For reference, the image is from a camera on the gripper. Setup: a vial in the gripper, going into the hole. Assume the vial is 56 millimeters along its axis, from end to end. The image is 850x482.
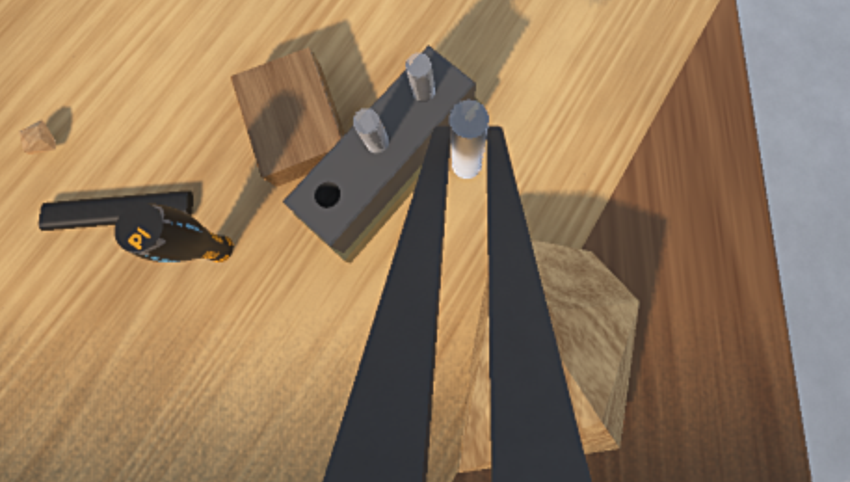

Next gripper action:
Move the vial 54.7 mm to the left. Then push it straight in.
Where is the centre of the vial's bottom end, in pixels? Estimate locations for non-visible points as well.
(466, 164)
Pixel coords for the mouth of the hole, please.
(327, 194)
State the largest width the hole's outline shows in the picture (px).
27
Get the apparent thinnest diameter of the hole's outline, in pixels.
25
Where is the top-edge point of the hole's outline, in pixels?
(328, 181)
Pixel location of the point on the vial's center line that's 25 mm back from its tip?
(467, 146)
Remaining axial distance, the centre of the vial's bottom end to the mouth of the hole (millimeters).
Unclear when looking along the axis: roughly 46 to 75 mm. A look from the side would settle it.
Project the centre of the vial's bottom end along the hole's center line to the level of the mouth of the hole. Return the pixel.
(467, 194)
